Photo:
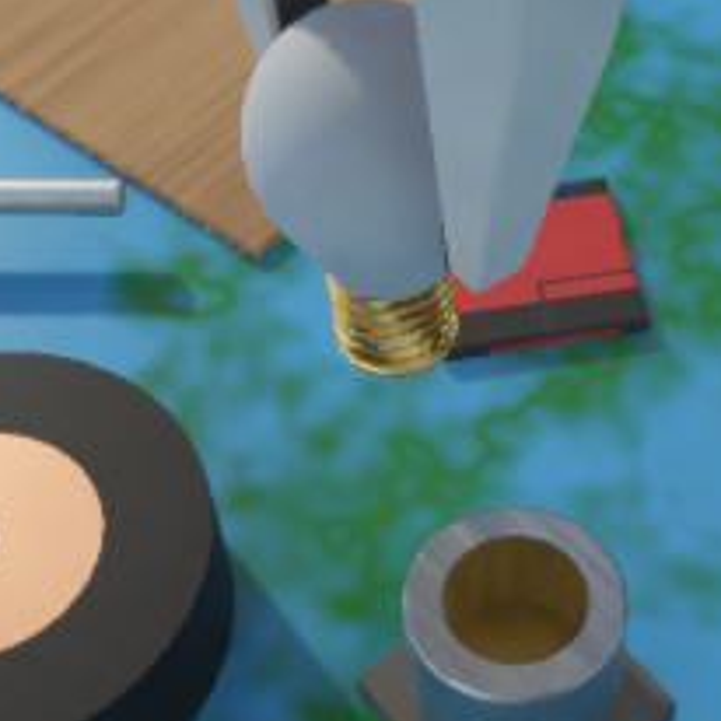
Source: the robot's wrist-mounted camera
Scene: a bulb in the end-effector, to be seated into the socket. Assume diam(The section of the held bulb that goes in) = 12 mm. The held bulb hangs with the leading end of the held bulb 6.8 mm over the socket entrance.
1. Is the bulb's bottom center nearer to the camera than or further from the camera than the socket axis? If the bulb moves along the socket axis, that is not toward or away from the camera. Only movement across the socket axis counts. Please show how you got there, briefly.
Bottom at (396, 331), socket at (515, 598)
Gap along the axis ≈ 6.8 mm
Pushed straight in, it lands at (400, 374)
Its miss has a component of 229.8 px further from the camera
Scale that way ≈ 8.7 px/mm
Offset = 229.8 / 8.7 = 26.4 mm
Final answer: Further
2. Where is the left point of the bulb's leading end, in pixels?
(337, 334)
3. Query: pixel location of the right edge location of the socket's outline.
(589, 594)
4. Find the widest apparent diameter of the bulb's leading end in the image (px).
119
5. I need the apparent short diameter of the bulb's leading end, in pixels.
92
